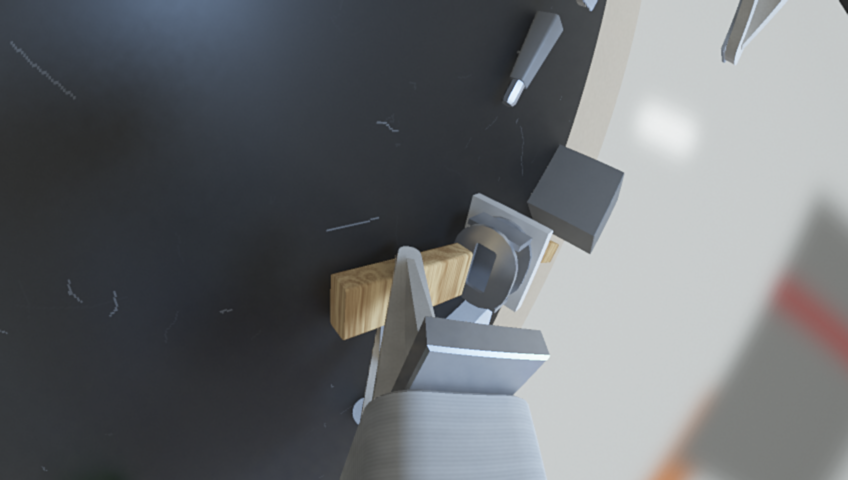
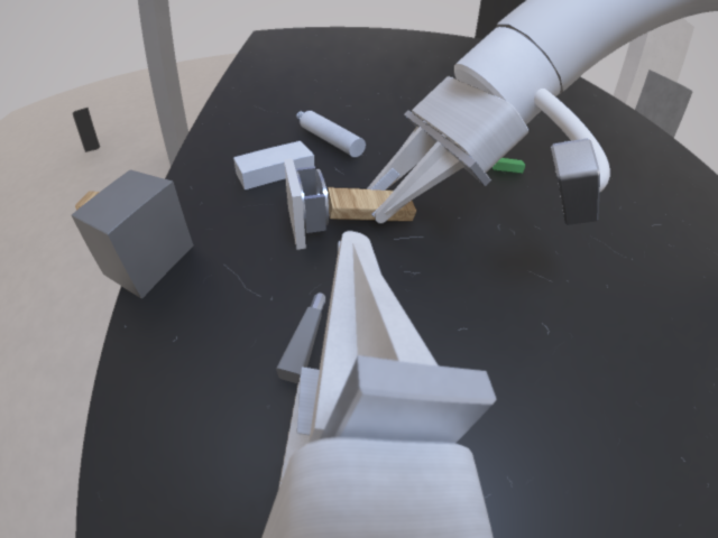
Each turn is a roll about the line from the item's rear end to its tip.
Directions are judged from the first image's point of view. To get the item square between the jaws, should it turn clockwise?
Yes
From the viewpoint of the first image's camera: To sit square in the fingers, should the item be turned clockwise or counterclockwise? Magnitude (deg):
Clockwise, 10 degrees
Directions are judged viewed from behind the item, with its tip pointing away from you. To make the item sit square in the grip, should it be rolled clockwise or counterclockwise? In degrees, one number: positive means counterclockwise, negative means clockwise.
-10
